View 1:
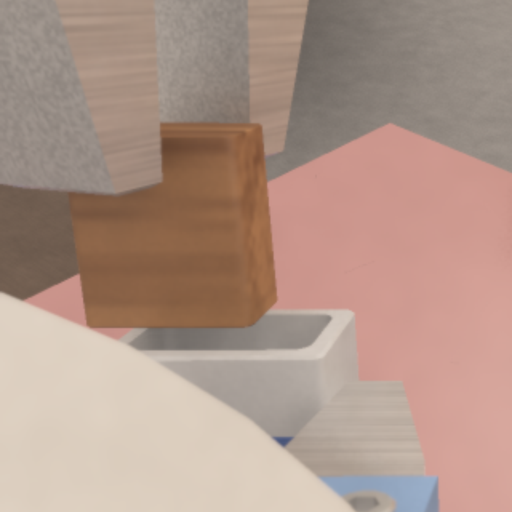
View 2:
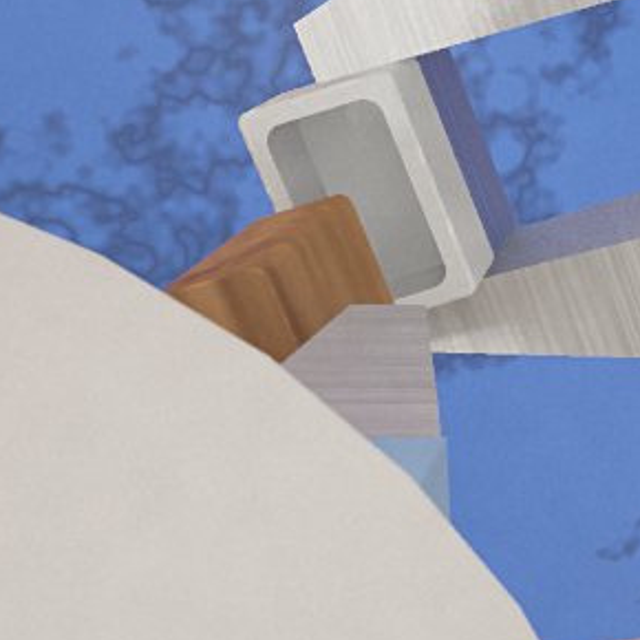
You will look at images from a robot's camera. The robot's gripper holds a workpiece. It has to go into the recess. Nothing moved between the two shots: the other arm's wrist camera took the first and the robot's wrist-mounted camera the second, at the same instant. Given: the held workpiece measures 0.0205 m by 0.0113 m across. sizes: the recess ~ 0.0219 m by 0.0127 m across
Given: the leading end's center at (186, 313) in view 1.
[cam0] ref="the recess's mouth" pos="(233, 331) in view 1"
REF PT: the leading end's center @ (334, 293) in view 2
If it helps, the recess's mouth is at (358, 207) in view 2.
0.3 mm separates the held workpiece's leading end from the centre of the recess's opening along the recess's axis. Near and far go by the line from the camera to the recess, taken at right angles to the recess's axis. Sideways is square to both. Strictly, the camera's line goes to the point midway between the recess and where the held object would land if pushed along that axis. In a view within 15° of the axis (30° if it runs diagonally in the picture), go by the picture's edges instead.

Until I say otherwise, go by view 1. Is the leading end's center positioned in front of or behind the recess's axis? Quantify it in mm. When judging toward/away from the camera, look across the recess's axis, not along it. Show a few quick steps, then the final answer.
View 1: leading end at (186, 313), recess at (233, 331)
View 2: leading end at (334, 293), recess at (358, 207)
Let g be the gap along the axis, d the offset away from view 1's camera, and s the offset to the right in view 1
s ≈ -5.2 mm
In view 1 it looks 3.1 mm out along the axis: 0.94 g + 0.33 d + 0.01 s = 3.1
In view 2 it looks 8.1 mm out along the axis: 0.4 g + 0.92 d - 0.03 s = 8.1
Solving: g = 0.4 mm, d = 8.5 mm
Final answer: behind, 8.5 mm

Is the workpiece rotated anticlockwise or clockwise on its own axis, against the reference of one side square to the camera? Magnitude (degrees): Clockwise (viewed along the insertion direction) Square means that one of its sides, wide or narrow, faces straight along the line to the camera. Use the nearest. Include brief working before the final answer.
Across its leading end, its midline runs from (105, 313) to (266, 313)
Square to the camera, that would run from (95, 324) to (270, 302)
So it's rolled about 24° clockwise
Final answer: clockwise, 24 degrees

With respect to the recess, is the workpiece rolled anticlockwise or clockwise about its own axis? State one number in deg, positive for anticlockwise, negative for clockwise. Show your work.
Across its leading end, its midline runs from (105, 313) to (266, 313)
Matched to the recess, that would run from (105, 313) to (266, 313)
So it's rolled about 0°
Final answer: 0

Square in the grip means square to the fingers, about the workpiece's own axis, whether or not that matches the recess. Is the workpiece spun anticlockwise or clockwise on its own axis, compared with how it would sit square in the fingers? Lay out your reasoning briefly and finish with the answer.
Across its leading end, its midline runs from (105, 313) to (266, 313)
Square in the fingers, that would run from (121, 305) to (253, 321)
So it's rolled about 18° anticlockwise
Final answer: anticlockwise

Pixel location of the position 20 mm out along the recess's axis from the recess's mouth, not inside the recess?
(217, 173)

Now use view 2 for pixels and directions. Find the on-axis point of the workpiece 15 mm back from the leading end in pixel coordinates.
(283, 347)

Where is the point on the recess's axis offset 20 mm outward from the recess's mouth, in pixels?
(290, 269)

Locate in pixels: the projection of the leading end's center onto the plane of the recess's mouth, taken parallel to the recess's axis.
(335, 292)

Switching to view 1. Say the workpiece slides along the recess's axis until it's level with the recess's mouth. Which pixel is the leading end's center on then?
(186, 315)

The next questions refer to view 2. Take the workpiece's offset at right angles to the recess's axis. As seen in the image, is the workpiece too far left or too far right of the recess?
Too far left

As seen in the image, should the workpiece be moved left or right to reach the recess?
Right
